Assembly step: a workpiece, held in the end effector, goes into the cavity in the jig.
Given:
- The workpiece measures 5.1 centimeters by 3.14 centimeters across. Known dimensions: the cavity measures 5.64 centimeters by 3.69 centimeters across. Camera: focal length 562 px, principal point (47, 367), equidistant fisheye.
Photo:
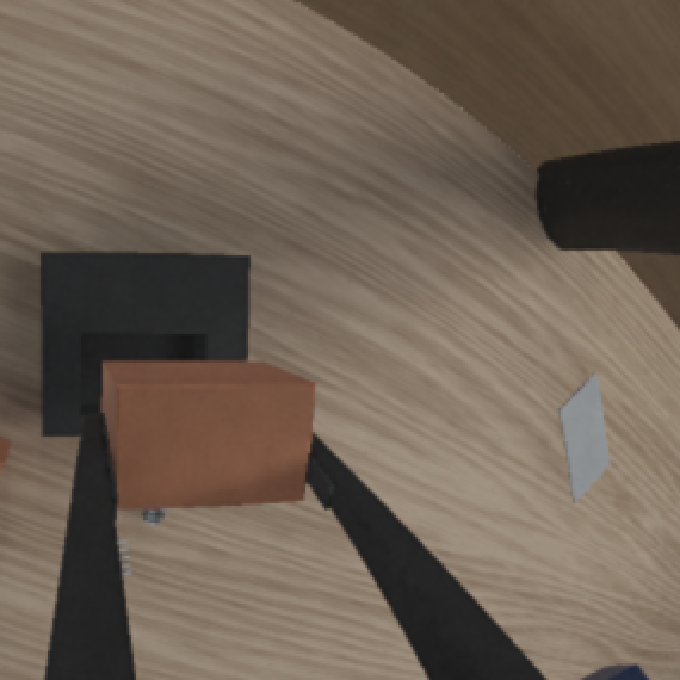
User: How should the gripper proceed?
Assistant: It's lined up and straight, so guide it straight in.
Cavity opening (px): (144, 374)
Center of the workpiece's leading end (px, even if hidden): (183, 412)
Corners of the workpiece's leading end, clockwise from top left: (104, 364), (260, 364), (254, 455), (103, 459)
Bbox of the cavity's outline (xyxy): [80, 333, 206, 415]
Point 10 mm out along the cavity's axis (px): (147, 378)
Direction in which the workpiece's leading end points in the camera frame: [0.01, -0.15, 0.99]
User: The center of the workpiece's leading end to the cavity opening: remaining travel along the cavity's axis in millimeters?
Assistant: Can't tell exactly when looking along the axis: probably 71 to 97 mm. A side view would help.
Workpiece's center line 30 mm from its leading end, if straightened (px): (208, 438)
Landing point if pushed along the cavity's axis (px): (145, 371)
